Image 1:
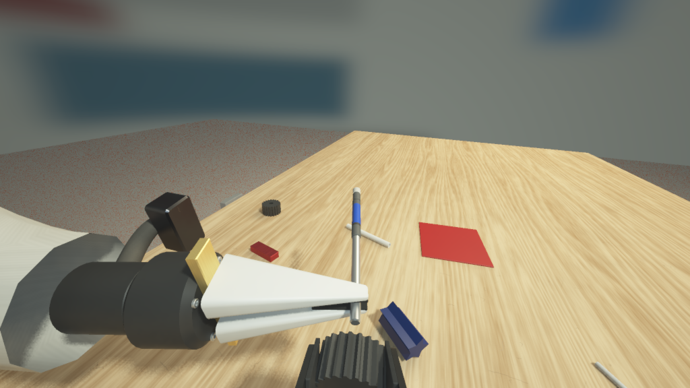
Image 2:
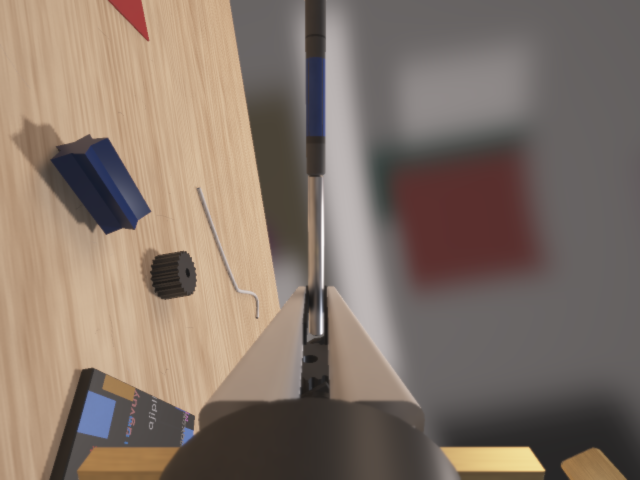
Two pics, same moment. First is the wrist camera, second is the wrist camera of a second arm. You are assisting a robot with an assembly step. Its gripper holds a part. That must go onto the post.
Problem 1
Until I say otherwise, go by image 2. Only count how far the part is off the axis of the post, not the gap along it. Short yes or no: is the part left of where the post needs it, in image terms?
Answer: Yes
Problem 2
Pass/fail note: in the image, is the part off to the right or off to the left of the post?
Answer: Off to the left
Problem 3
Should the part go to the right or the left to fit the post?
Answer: It should go to the right.
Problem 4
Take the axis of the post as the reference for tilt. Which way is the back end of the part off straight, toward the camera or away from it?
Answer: Toward the camera, by 6°.
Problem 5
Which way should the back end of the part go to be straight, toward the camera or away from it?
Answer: Away from the camera, by 6°.
